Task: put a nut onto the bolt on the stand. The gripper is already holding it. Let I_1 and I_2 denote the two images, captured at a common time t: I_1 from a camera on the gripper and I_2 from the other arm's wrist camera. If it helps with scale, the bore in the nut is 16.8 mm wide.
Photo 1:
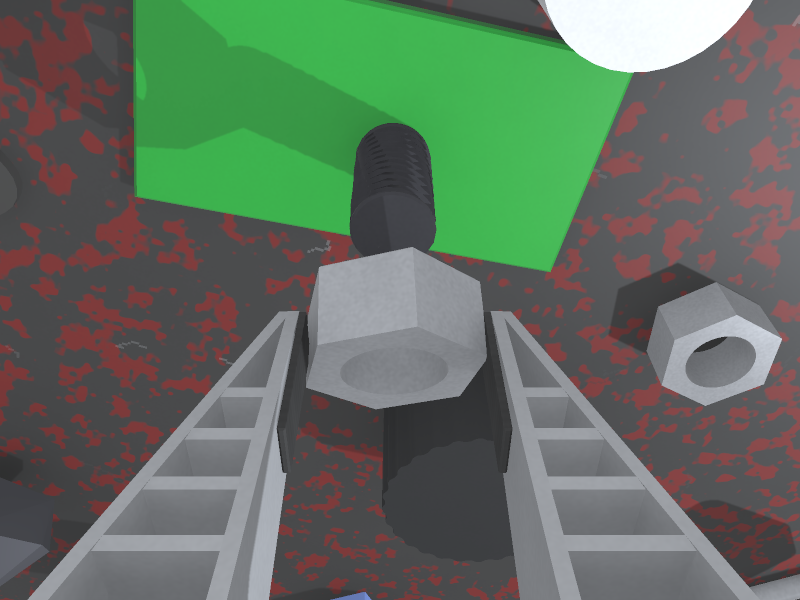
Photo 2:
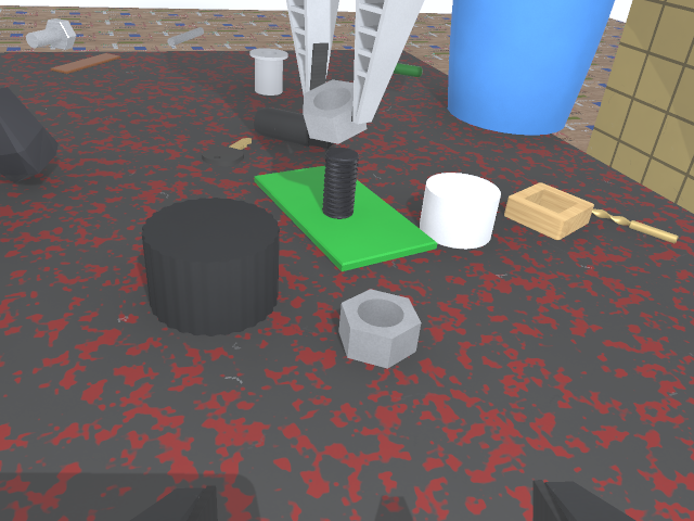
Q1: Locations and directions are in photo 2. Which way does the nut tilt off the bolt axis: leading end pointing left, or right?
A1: Right
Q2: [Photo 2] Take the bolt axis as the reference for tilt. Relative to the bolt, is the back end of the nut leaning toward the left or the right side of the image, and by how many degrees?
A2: Toward the left side, 14.7 degrees
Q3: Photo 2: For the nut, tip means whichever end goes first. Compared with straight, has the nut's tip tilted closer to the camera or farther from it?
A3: Farther from the camera.
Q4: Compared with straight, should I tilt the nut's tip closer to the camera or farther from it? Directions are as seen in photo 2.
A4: Closer to the camera.
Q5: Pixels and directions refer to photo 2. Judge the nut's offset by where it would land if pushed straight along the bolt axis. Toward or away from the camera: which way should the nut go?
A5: Away from the camera
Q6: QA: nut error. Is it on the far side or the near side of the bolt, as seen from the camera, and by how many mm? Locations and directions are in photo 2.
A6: Near side, 2.4 mm
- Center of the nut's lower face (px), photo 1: (391, 297)
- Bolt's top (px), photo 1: (392, 231)
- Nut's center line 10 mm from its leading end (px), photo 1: (393, 351)
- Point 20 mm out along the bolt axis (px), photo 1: (392, 298)
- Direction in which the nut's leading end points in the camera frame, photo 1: [-0.04, -0.86, 0.51]
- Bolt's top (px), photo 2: (342, 153)
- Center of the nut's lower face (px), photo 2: (338, 124)
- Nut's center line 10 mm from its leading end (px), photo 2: (333, 105)
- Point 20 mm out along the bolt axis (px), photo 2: (345, 111)
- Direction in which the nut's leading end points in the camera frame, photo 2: [0.18, 0.65, 0.74]
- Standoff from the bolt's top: 14.7 mm
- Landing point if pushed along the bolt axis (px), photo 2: (336, 154)
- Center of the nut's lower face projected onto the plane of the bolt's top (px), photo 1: (391, 249)
